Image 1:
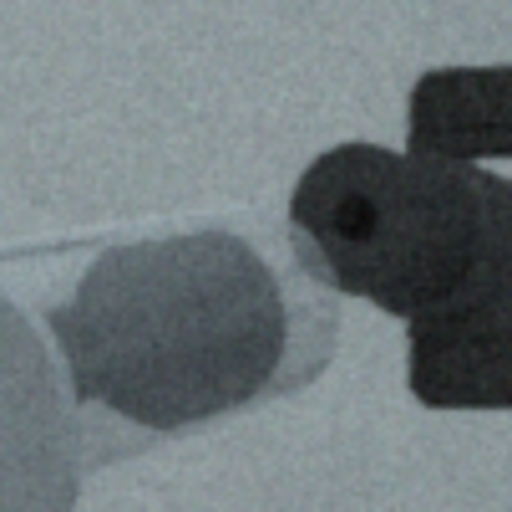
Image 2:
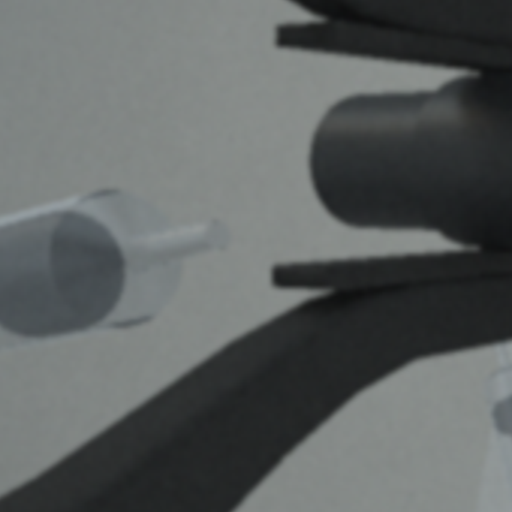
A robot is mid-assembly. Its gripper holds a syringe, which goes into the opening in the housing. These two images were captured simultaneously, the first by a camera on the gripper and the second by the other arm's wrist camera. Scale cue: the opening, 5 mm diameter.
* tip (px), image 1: [322, 286]
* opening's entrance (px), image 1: [354, 218]
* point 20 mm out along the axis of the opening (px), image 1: [258, 191]
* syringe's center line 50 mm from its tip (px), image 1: [44, 362]
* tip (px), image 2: [218, 235]
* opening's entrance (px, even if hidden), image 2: [366, 161]
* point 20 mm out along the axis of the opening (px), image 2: [249, 161]
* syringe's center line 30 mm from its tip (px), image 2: [49, 274]
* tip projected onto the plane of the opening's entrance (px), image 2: [324, 239]
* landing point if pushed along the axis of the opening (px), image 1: [404, 302]
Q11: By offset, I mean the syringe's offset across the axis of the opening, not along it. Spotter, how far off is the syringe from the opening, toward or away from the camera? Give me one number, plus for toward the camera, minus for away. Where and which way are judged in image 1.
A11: +7.2 mm
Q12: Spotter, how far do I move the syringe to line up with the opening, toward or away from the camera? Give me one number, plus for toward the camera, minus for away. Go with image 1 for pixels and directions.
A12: -7.2 mm
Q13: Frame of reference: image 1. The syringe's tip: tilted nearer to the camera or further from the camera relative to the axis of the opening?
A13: further
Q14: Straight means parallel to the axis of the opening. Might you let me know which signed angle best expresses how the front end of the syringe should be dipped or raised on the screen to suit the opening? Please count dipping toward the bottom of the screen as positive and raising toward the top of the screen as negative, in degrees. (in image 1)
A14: +9°
